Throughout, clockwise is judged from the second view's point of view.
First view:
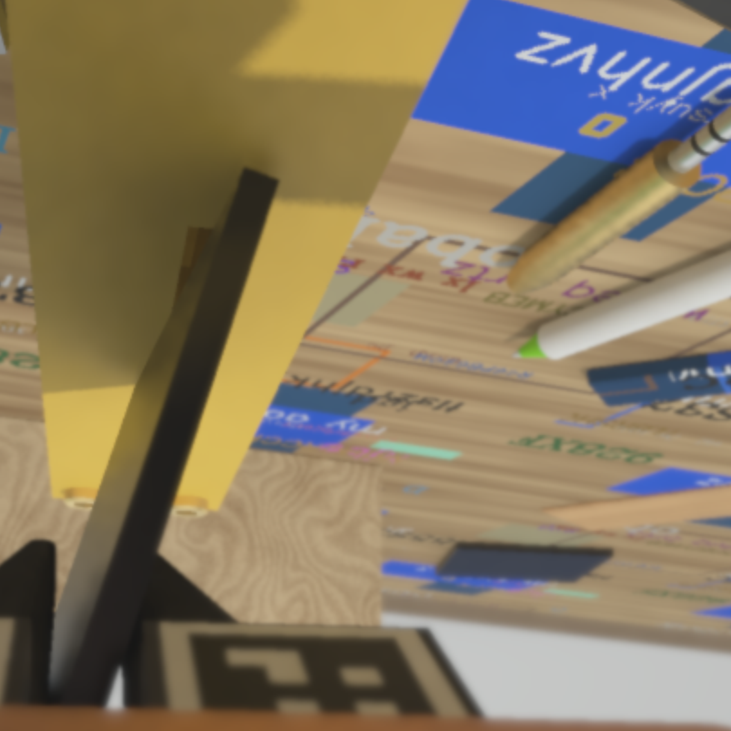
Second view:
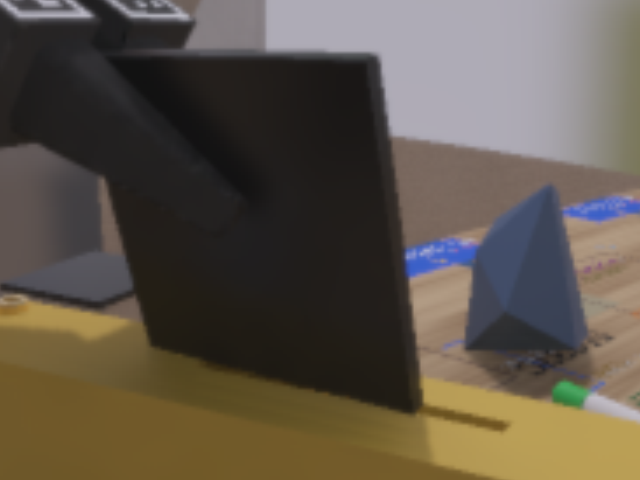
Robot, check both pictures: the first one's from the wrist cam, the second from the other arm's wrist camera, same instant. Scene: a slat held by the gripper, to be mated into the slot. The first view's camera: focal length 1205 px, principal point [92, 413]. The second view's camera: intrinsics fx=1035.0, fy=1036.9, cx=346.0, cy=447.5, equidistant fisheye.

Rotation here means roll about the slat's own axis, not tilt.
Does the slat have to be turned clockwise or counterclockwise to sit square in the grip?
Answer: counterclockwise

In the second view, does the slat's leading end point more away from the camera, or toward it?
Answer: away
